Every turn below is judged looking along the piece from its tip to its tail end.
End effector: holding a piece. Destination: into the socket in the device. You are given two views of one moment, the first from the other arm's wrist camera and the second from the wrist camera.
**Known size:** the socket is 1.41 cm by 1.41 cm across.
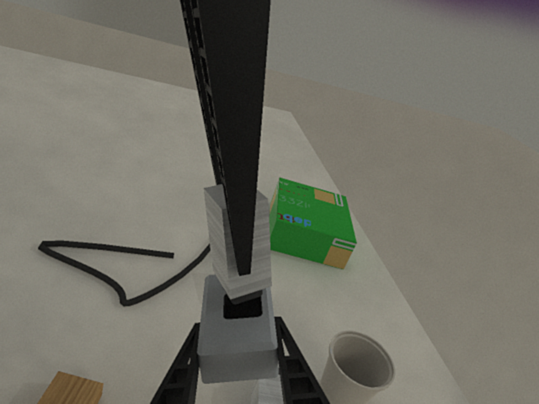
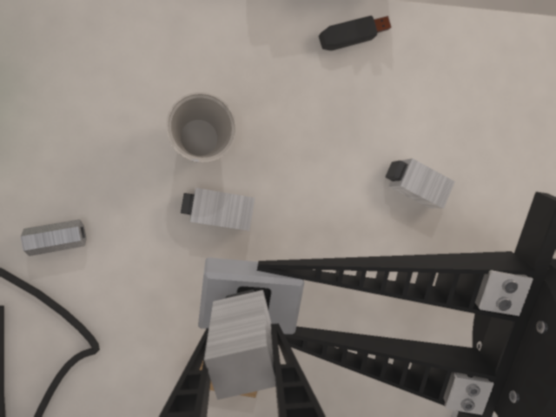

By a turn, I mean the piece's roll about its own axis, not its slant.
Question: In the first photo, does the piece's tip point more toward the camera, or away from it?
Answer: away

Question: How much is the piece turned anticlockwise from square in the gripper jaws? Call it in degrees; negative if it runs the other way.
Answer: -10
